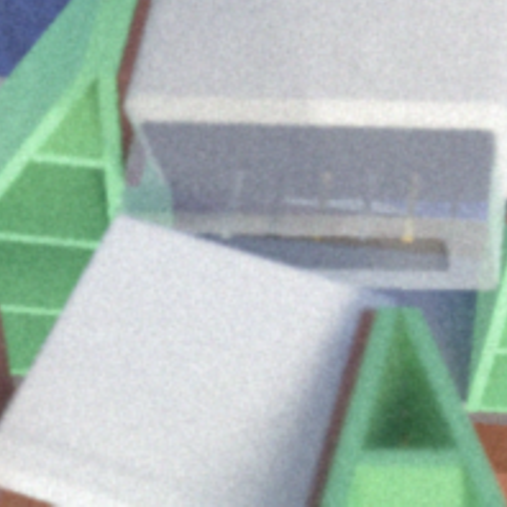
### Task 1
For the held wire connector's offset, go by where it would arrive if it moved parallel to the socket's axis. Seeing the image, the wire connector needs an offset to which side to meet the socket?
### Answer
The right
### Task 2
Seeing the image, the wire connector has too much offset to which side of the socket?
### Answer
The left
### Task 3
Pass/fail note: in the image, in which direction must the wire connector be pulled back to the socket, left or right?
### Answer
Right
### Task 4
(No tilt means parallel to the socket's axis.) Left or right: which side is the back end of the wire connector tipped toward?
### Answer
Left
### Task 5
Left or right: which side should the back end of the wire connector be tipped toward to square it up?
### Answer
Right
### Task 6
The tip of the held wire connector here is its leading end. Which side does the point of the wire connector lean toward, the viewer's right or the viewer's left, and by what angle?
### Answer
The viewer's right, 15°
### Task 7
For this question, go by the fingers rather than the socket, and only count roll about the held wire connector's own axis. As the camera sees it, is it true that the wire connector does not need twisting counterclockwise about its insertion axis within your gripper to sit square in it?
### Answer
No
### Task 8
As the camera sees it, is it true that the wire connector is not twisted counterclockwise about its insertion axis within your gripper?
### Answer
Yes
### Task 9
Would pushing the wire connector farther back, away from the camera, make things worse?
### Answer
No
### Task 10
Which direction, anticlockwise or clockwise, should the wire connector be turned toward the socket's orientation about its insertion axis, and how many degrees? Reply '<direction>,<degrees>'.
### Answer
anticlockwise,4
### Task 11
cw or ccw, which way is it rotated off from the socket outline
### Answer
cw
